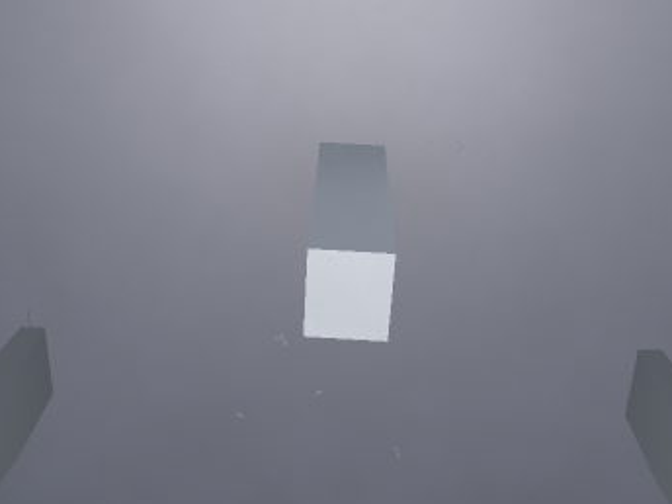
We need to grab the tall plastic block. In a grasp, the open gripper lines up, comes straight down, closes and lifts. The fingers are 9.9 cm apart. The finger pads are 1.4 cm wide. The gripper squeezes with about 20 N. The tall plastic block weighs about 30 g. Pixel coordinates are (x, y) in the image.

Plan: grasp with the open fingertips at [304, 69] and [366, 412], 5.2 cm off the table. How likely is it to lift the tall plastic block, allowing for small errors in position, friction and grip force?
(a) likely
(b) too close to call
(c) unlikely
a
